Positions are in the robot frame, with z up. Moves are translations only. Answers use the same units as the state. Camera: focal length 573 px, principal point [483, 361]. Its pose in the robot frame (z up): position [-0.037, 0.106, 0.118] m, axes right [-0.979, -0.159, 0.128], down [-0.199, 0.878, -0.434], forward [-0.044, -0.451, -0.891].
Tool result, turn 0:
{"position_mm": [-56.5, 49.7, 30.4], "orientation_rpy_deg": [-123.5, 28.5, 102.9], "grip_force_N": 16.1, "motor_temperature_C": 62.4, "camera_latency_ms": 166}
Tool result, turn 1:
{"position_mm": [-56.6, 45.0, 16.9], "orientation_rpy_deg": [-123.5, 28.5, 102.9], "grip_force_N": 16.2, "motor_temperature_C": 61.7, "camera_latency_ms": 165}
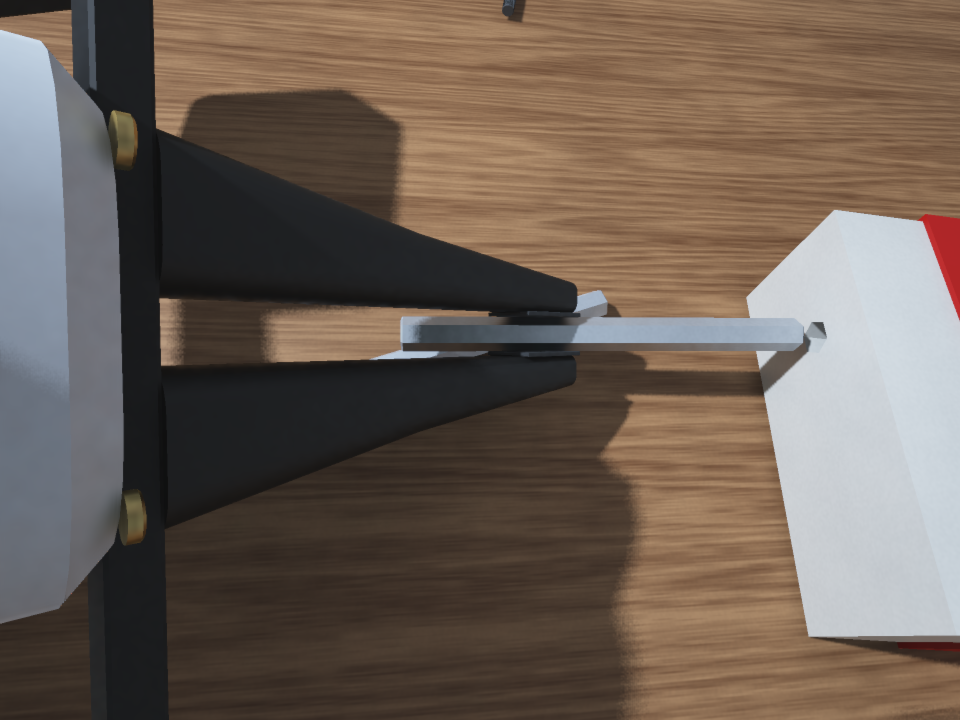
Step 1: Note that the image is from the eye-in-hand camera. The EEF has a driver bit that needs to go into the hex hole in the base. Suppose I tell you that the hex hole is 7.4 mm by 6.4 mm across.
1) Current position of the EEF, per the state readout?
[-56.6, 45.0, 16.9]
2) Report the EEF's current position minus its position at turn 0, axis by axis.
[-0.1, -4.7, -13.5]
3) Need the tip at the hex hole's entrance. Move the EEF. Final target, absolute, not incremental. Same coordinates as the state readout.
[-59.7, 45.9, 18.5]
